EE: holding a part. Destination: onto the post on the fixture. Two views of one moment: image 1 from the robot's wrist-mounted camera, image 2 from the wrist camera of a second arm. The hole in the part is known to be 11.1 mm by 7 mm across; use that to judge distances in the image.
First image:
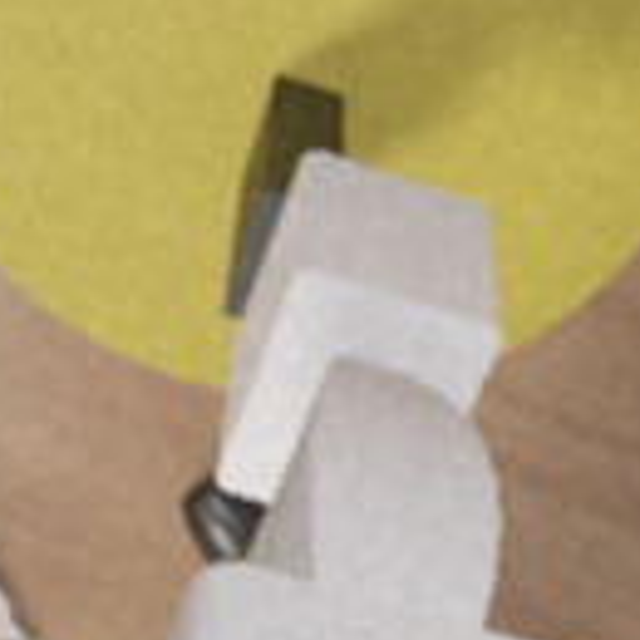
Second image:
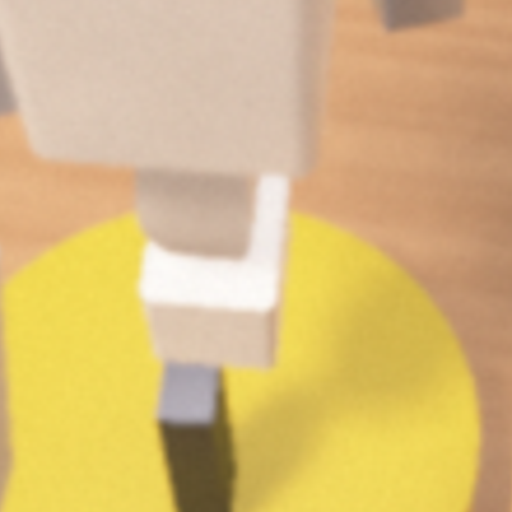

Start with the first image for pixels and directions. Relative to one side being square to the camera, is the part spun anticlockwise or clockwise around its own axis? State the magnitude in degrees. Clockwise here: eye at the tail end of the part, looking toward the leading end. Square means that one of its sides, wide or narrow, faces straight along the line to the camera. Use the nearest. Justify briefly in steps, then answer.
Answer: Across its leading end, its midline runs from [266, 253] to [448, 311]
Square to the camera, that would run from [261, 281] to [454, 284]
So it's rolled about 19° clockwise
Answer: Clockwise, 19°
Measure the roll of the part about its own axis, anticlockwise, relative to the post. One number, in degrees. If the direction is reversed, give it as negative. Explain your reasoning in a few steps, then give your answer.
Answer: Across its leading end, its midline runs from [266, 253] to [448, 311]
Matched to the post, that would run from [265, 255] to [449, 309]
So it's rolled about 1° clockwise
Answer: -1
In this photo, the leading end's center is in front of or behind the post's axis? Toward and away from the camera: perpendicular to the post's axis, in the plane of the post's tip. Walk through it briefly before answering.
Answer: The first image: leading end at [358, 282], post at [282, 266]
The second image: leading end at [223, 294], post at [188, 381]
Let g be the gap along the axis, d the offset away from the first image's camera, and s the offset to the right in the first image
s ≈ 5.7 mm
In the first image it looks 0.7 mm out along the axis: 0.37 g + 0.93 d - 0.05 s = 0.7
In the second image it looks 9.1 mm out along the axis: 0.52 g - 0.85 d + 0.02 s = 9.1
Solving: g = 11.5 mm, d = -3.5 mm
Answer: In front
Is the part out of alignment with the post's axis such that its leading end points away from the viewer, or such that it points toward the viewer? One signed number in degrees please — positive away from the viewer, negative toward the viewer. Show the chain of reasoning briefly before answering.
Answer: If it were straight, the part would be seen about 22° from end-on
It's seen about 30° from end-on
Its tail end leans 30 - 22 = 8° away from the viewer, so its leading end points toward the viewer
Answer: -8
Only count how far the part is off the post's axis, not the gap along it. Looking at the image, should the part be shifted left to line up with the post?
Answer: Yes
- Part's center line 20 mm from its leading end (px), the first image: [355, 442]
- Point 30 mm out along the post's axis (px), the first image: [268, 437]
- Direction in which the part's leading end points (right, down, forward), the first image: [0.00, -0.62, 0.78]
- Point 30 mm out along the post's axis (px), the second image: [163, 233]
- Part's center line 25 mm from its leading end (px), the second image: [211, 188]
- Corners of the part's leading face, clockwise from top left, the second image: [174, 221], [291, 230], [275, 371], [153, 360]
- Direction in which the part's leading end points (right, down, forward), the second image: [0.02, 0.49, 0.87]
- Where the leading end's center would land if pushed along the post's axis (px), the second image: [230, 347]
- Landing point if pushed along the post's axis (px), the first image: [357, 226]
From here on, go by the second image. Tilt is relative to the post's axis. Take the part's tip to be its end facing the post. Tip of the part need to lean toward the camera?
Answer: Yes
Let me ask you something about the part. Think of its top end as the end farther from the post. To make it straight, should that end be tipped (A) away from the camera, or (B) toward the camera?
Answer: A
